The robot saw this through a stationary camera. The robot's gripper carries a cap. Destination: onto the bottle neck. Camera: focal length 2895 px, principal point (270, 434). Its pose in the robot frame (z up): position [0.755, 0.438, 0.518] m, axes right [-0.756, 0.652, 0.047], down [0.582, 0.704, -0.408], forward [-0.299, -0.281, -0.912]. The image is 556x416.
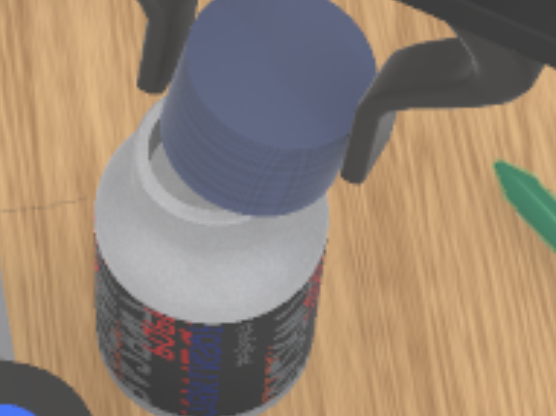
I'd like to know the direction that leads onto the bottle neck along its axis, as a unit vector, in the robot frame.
[0.00, 0.00, -1.00]
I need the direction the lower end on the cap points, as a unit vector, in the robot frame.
[0.16, -0.09, -0.98]
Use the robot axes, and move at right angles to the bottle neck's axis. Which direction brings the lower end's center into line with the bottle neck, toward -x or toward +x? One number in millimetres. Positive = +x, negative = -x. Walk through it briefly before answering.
Move to the right ≈ -6.2 mm, along [-0.72, 0.70, 0.00]
Move further from the camera ≈ -1.2 mm, along [-0.70, -0.72, 0.00]
x: -6.2 × -0.72 + -1.2 × -0.7 = 5.3 mm
Final answer: 5.3
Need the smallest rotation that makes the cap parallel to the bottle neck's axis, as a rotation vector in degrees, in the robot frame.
[5, 9, 0]
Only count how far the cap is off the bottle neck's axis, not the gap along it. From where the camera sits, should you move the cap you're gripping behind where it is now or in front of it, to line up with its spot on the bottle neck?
In front
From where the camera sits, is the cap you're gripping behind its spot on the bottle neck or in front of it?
Behind
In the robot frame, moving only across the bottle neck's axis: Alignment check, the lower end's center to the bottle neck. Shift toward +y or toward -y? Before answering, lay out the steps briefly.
Move to the right ≈ -6.2 mm, along [-0.72, 0.70, 0.00]
Move further from the camera ≈ -1.2 mm, along [-0.70, -0.72, 0.00]
y: -6.2 × 0.7 + -1.2 × -0.72 = -3.5 mm
Final answer: -y
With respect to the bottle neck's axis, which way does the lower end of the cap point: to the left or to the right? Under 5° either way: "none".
left
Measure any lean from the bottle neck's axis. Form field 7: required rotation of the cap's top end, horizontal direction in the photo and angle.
Left, 10°
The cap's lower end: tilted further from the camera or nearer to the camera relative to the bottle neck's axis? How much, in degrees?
nearer, 3°
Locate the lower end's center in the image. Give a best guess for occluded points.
(252, 135)
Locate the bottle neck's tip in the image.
(215, 150)
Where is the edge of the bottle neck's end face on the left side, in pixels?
(136, 145)
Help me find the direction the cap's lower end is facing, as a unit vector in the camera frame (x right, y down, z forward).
[-0.23, 0.43, 0.88]
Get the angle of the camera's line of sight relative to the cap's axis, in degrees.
34°
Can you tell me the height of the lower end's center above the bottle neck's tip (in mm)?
4.2 mm
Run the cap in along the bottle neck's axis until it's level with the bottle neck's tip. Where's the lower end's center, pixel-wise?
(251, 147)
